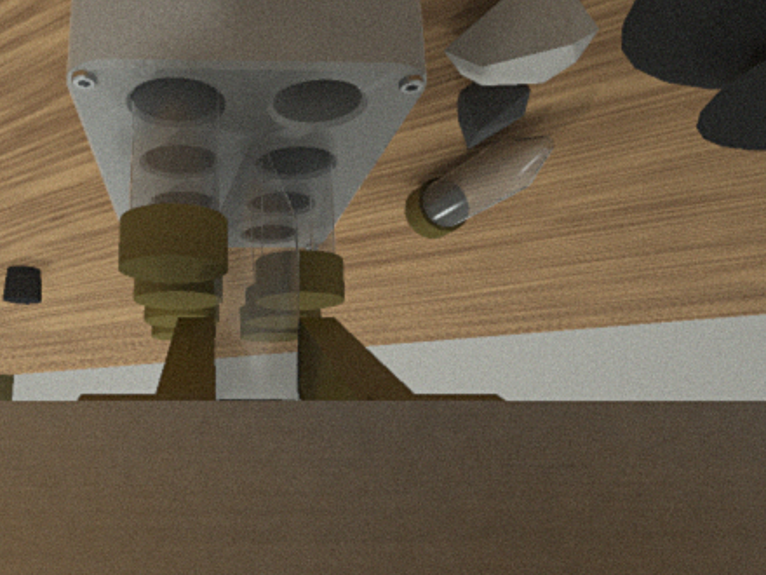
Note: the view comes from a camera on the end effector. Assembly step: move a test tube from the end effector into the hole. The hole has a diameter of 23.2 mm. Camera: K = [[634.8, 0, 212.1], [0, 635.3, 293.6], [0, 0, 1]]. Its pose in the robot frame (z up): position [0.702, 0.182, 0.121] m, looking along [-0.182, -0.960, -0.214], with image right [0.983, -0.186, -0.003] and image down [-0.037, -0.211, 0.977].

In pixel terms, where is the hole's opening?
(317, 106)

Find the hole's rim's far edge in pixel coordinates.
(315, 127)

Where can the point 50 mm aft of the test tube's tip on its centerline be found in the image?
(256, 333)

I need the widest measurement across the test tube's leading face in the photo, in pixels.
21 px

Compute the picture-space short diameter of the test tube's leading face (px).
7 px

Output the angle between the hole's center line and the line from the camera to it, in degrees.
62°

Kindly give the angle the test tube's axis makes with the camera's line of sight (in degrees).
72°

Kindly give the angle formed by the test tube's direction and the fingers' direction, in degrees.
76°

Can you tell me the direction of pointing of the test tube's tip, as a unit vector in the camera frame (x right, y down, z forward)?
[0.01, -0.99, 0.10]

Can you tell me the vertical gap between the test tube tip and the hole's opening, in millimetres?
8.3 mm

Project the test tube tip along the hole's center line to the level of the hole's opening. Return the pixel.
(256, 123)

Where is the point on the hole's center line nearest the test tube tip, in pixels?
(318, 135)

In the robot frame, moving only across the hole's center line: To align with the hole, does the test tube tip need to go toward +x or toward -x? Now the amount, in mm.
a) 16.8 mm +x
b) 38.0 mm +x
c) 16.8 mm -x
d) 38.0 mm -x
a

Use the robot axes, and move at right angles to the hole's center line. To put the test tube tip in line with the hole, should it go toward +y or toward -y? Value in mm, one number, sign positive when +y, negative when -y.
6.2

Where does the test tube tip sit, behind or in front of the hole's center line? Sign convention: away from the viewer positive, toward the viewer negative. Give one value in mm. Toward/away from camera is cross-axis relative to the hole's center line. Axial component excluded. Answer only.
7.2

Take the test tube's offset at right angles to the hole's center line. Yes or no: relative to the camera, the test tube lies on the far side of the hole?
Yes

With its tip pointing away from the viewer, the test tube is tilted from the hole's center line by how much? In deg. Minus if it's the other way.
-7

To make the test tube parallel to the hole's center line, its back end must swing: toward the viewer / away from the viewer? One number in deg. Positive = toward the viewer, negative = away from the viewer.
7

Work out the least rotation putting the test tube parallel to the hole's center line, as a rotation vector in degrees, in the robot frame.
[-6, 1, 0]

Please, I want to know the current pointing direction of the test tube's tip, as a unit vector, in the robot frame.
[0.02, 0.11, -0.99]

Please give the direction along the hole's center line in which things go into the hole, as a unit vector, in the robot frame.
[0.00, 0.00, -1.00]
